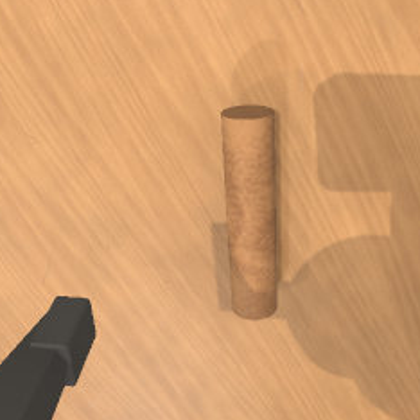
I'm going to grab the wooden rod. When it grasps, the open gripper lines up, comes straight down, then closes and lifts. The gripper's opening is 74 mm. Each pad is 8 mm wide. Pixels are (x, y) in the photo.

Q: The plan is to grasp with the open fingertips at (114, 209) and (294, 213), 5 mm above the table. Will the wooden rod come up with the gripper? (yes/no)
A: yes
